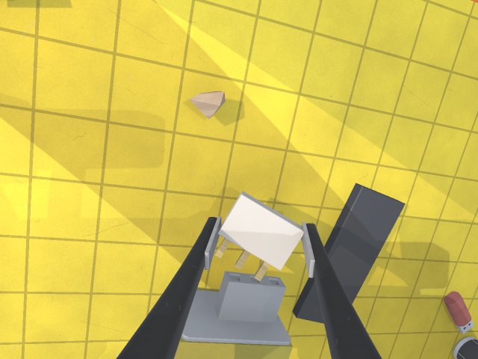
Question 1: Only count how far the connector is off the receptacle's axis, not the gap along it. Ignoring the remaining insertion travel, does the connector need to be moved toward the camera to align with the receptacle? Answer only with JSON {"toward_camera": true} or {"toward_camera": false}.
{"toward_camera": false}
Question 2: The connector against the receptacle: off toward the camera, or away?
toward the camera
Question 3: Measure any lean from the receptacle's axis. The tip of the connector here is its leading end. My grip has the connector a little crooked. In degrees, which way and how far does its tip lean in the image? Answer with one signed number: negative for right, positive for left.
14°
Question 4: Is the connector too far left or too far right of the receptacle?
left
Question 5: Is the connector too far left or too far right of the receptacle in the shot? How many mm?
Left, 11 mm
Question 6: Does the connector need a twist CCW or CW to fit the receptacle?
It needs a 19° twist CCW.
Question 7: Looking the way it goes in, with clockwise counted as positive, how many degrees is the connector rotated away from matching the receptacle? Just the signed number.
+19
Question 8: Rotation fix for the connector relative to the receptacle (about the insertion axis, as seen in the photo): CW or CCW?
CCW
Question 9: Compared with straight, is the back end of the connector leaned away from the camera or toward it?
Away from the camera
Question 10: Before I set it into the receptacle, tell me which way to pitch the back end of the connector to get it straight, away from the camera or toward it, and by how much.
Toward the camera by 8°
